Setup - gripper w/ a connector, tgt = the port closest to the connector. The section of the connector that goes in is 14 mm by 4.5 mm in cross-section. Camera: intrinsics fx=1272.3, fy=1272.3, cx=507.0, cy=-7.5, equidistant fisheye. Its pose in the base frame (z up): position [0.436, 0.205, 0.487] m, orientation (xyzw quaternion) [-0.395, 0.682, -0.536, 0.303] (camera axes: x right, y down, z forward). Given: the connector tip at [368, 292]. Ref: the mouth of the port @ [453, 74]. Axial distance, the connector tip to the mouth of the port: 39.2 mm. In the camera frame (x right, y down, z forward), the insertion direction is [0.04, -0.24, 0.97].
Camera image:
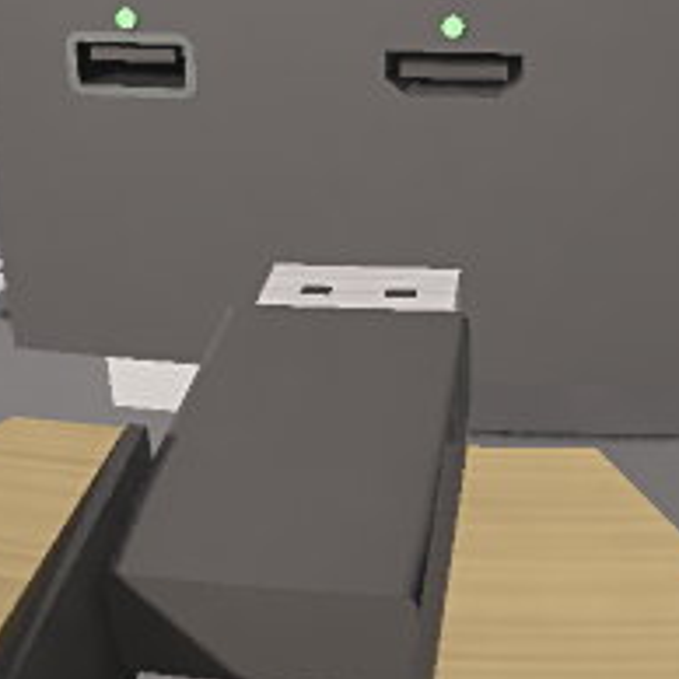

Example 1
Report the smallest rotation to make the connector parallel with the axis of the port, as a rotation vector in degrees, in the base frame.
[0, 0, 0]
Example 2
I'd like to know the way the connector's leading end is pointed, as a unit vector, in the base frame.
[0.84, -0.54, 0.00]
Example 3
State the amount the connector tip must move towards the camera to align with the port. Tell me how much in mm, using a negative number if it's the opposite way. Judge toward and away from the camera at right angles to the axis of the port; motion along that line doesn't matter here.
+5.6
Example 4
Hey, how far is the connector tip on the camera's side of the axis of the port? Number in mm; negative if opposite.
-5.6
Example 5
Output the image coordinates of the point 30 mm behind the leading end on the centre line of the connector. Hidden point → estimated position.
[292, 536]
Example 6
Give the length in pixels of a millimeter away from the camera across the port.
9.2
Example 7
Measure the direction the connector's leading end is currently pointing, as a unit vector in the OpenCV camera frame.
[0.04, -0.24, 0.97]
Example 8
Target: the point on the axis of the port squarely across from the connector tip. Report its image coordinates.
[409, 235]
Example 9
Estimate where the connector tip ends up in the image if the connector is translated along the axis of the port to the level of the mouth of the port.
[422, 118]
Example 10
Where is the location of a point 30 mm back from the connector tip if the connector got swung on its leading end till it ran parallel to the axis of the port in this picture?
[292, 536]
